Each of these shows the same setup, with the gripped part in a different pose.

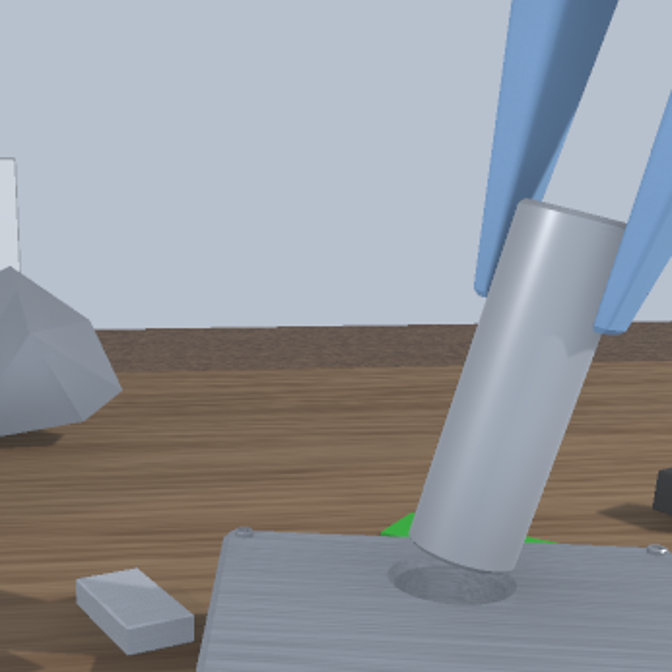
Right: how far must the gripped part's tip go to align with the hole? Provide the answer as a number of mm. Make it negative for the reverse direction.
-1

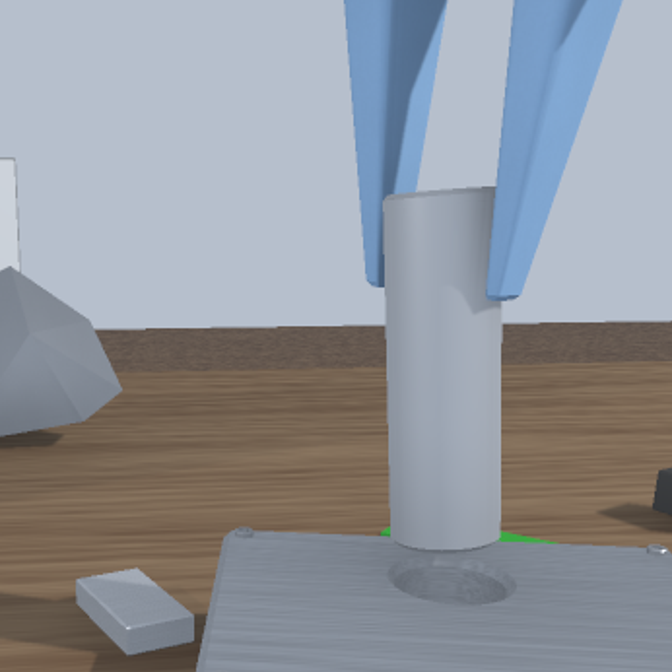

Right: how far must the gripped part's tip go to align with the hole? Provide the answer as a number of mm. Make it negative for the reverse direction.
2

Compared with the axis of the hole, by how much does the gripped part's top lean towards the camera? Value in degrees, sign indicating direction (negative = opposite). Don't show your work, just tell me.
-3

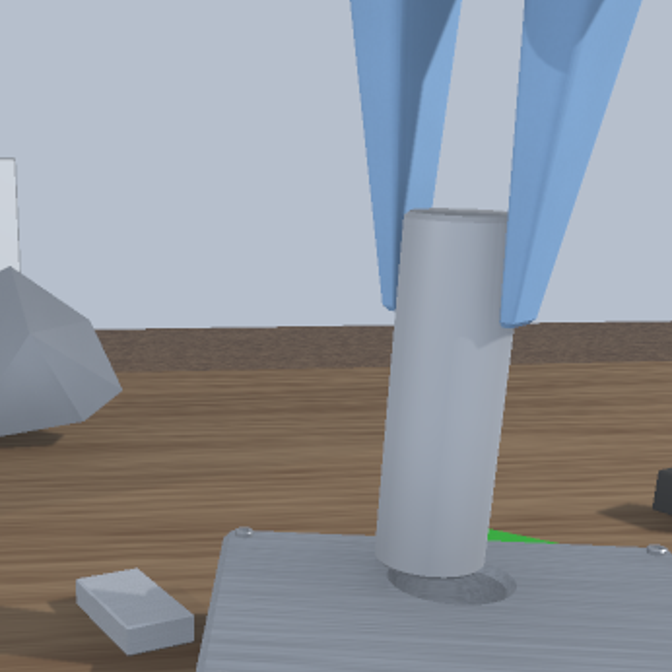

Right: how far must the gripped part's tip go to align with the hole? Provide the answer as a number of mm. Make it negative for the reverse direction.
6

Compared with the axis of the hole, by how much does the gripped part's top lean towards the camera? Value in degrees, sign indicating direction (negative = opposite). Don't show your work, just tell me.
0

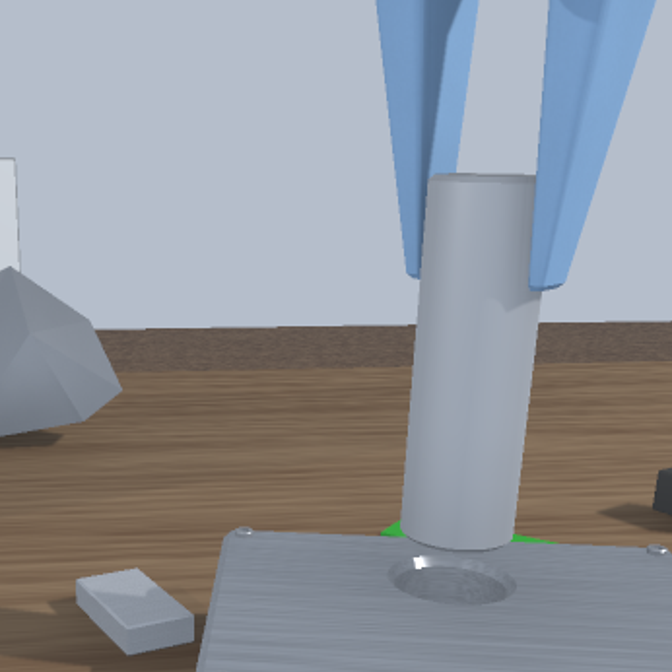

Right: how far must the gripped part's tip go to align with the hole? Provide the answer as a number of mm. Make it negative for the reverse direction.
0

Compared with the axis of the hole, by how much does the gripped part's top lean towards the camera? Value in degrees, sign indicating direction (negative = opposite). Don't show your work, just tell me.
0

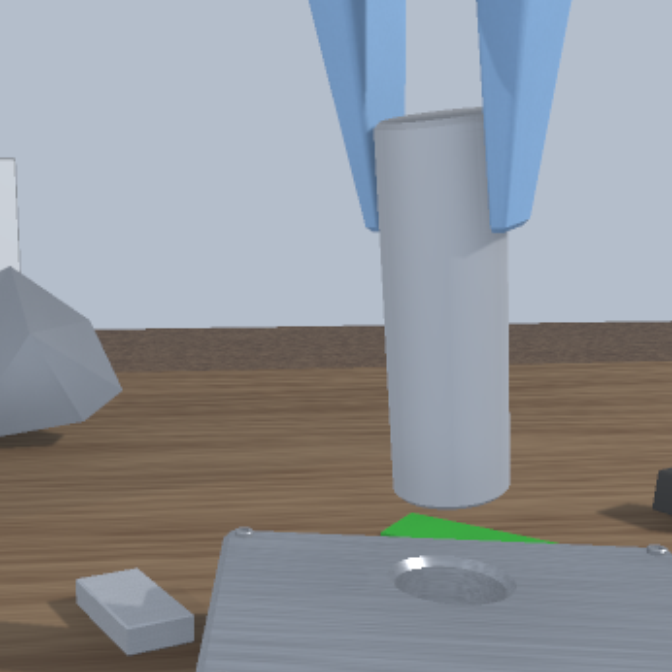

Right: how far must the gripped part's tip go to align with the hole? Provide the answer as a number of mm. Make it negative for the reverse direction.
2

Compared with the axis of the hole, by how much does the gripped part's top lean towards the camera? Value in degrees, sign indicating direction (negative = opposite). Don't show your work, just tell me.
6

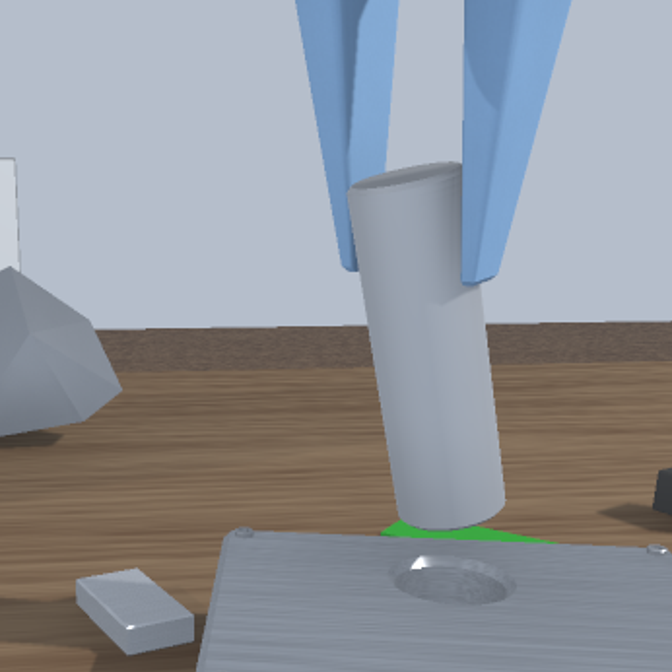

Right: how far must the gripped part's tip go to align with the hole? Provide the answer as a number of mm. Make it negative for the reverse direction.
1

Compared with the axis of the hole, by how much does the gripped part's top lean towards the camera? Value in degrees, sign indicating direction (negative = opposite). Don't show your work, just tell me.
7

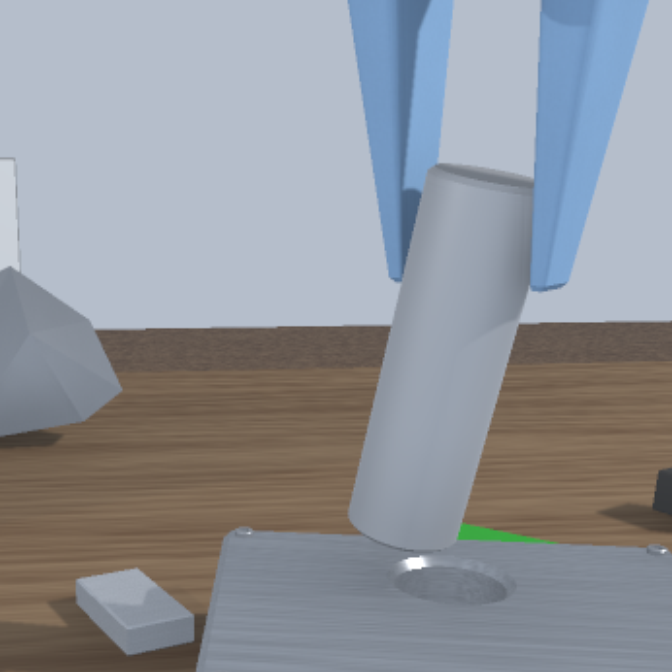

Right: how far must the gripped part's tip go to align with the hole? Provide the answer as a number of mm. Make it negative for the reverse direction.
12

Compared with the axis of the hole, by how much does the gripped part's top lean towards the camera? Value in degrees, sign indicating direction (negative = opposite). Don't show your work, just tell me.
5

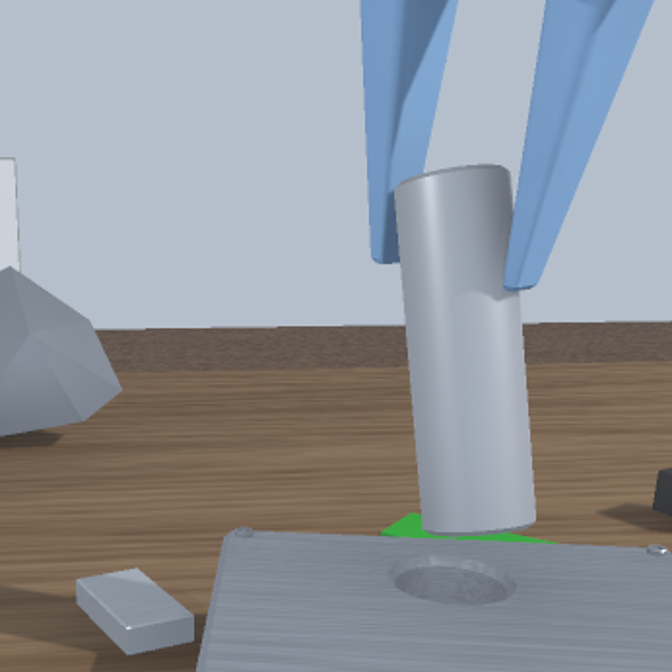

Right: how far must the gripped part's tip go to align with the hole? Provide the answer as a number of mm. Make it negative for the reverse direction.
-5

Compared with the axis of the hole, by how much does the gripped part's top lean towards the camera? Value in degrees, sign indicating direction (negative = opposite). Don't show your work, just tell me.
-11
